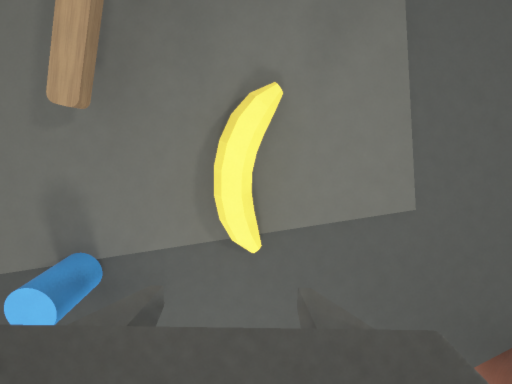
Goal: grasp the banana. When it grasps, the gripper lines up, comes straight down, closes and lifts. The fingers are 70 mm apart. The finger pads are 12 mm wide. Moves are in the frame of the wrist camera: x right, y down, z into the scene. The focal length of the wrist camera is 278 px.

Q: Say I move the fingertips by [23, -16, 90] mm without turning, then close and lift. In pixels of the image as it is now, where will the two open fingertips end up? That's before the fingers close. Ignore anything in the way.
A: [225, 236] and [308, 238]

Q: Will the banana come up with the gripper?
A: No.
